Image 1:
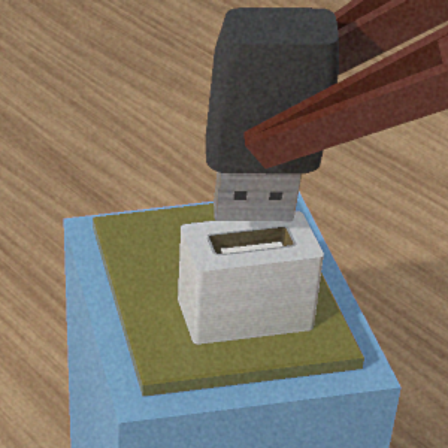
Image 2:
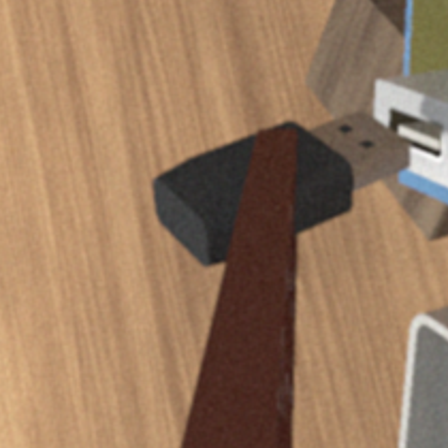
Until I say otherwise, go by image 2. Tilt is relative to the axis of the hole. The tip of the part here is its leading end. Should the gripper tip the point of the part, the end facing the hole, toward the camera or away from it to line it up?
Away from it
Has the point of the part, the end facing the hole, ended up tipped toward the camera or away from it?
Toward the camera
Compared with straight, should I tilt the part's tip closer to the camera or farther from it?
Farther from the camera.
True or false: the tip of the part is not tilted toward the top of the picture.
False
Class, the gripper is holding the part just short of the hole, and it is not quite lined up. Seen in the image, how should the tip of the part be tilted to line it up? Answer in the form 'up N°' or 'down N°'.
down 10°
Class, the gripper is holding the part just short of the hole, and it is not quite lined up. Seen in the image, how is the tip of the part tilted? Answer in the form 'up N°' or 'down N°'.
up 10°
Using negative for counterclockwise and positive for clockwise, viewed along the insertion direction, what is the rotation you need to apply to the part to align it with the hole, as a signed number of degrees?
-11°
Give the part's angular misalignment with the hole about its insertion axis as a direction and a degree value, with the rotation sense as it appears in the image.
clockwise 11 deg
